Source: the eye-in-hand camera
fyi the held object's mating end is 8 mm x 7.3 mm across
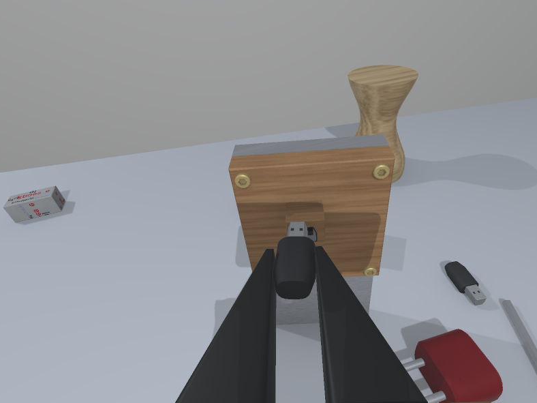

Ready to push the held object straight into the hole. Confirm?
No. Swing the held object's rear end 3° to the right and 7° further from the camera, pivoting on its tip. Shift the held object 3.4 mm to the right and 6.0 mm further from the camera. Then push it straight in.
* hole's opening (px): (306, 234)
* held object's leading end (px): (297, 228)
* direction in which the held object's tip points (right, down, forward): [0.06, -0.52, 0.85]
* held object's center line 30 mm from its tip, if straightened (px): (299, 286)
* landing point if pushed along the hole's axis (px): (297, 224)
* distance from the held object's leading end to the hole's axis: 6.9 mm
